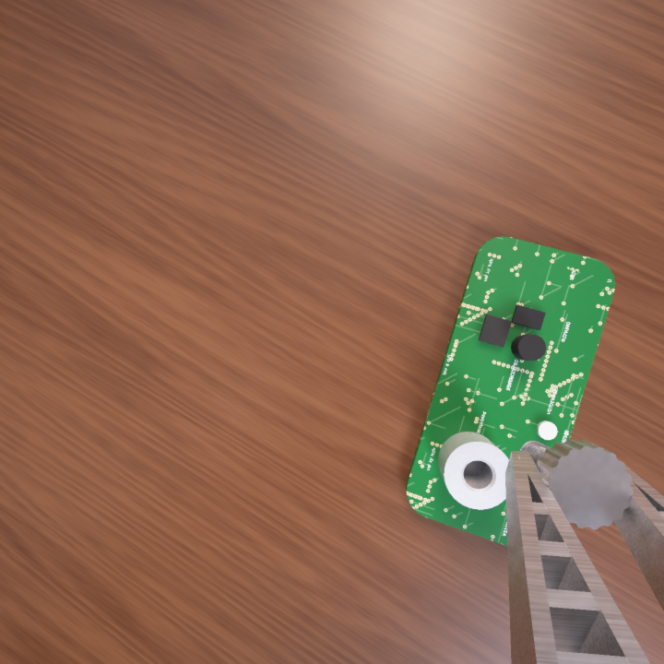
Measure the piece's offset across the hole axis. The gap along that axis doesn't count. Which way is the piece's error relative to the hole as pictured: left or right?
Right
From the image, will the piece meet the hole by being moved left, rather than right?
Yes
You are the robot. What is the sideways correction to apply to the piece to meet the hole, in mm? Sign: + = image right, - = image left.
-10 mm
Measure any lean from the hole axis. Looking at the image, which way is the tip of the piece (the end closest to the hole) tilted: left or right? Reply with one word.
left
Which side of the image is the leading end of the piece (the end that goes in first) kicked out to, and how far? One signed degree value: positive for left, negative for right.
5°
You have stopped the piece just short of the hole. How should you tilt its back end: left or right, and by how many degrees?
Left, 5°
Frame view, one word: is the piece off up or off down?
up
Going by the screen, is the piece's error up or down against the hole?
The error is up on the screen.
